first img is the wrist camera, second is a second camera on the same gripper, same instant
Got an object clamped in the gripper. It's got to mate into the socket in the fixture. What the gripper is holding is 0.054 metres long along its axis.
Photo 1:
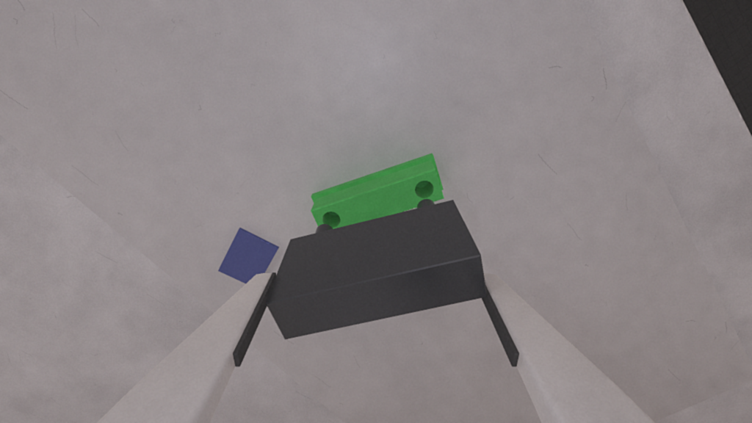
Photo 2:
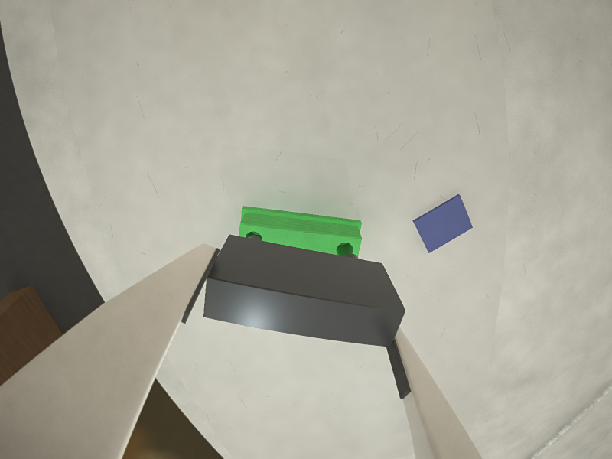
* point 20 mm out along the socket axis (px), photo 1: (377, 222)
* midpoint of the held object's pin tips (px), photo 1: (374, 219)
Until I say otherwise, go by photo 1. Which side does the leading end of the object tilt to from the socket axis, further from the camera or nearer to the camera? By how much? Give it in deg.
nearer, 3 degrees
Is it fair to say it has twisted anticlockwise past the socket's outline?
No
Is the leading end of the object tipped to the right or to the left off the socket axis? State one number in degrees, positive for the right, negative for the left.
-1
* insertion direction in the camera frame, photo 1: [0.00, -0.39, 0.92]
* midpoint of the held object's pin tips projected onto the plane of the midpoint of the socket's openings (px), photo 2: (303, 242)
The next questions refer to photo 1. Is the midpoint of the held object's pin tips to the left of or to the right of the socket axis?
left
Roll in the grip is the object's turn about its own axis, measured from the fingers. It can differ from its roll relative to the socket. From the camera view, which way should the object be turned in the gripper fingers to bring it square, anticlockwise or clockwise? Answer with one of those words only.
clockwise
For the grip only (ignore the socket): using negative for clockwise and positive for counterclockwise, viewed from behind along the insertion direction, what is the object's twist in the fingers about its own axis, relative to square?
15°
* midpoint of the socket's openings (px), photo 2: (299, 244)
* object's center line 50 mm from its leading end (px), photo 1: (376, 291)
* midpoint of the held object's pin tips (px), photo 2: (303, 252)
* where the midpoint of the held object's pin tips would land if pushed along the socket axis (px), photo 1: (374, 209)
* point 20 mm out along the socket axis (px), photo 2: (298, 264)
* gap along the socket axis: 11.1 mm
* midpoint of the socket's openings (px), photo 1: (376, 204)
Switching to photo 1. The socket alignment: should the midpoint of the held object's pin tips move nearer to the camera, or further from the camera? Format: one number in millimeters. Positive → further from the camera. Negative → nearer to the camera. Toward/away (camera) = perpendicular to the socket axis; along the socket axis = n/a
-2.4
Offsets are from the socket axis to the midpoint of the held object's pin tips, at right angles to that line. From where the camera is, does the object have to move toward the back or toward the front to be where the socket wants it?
front
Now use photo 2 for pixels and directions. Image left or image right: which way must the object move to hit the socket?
Image left
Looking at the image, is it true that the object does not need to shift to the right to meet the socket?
Yes
